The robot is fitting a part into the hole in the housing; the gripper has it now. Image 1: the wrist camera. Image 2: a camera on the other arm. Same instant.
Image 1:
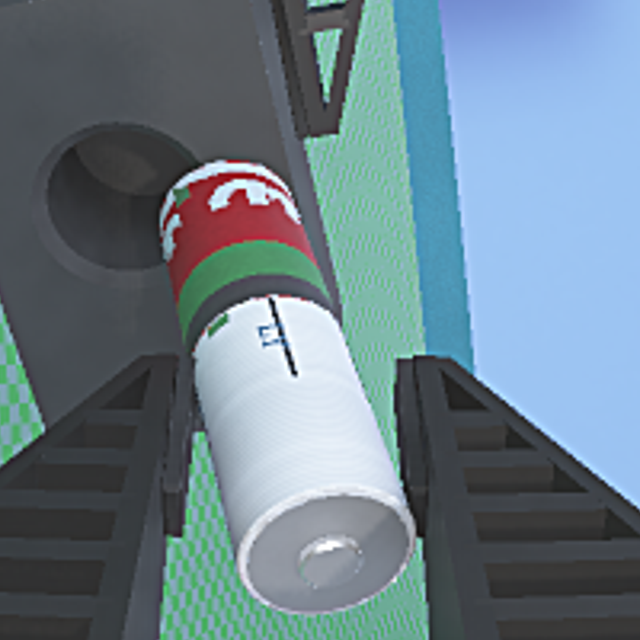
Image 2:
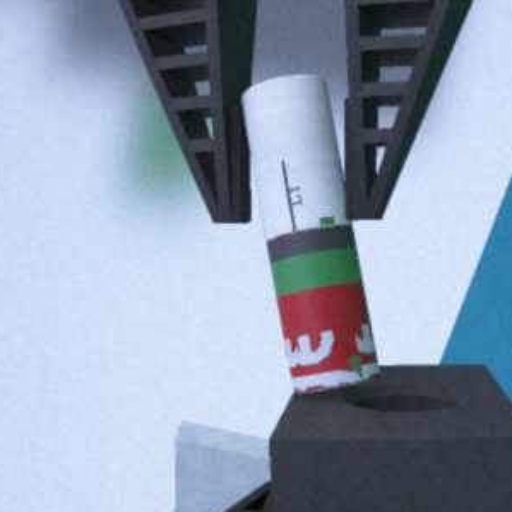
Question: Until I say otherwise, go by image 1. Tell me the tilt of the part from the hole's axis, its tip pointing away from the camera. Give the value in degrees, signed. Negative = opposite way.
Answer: -3

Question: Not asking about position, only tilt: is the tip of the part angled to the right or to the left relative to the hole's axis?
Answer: left

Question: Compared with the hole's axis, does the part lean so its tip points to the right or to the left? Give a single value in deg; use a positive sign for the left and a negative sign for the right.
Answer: 12
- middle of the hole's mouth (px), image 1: (122, 208)
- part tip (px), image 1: (226, 218)
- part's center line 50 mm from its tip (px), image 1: (328, 556)
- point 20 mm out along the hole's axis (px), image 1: (100, 303)
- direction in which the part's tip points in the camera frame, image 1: [-0.19, -0.49, 0.85]
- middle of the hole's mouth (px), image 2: (404, 397)
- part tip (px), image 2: (337, 385)
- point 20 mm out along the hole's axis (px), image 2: (404, 271)
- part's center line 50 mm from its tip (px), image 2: (284, 89)
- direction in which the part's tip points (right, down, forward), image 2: [0.18, 0.98, 0.07]
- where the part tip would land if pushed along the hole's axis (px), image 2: (337, 394)
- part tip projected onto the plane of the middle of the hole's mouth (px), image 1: (227, 211)
